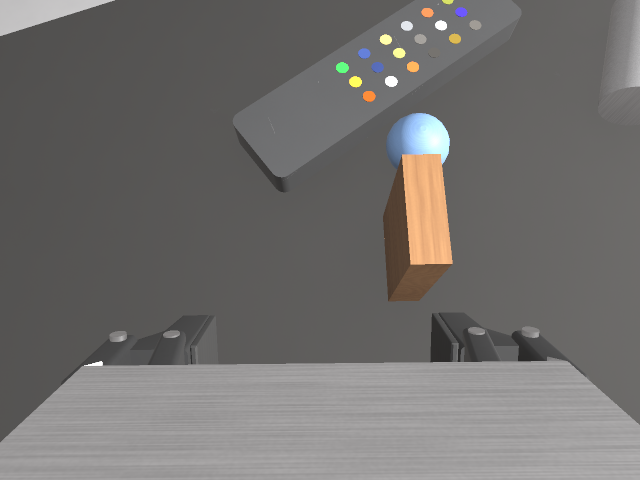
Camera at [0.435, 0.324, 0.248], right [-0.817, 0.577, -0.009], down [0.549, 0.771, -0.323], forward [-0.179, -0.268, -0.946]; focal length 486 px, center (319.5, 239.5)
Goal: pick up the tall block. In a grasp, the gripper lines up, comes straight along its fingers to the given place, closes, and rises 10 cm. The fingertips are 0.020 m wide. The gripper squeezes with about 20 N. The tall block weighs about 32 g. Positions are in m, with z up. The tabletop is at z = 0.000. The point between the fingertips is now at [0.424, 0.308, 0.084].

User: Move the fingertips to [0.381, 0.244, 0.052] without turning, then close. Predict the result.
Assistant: A finger hits the tall block on the way in.

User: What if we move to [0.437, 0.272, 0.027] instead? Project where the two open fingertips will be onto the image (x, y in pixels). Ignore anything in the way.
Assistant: [178, 311] and [332, 309]

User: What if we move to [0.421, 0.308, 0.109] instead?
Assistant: [206, 328] and [455, 325]

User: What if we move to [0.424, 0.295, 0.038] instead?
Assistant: [224, 331] and [389, 329]

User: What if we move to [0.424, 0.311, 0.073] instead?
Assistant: [229, 355] and [429, 353]

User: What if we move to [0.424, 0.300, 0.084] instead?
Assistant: [205, 323] and [415, 321]

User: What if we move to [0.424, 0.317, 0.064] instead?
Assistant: [241, 371] and [435, 369]
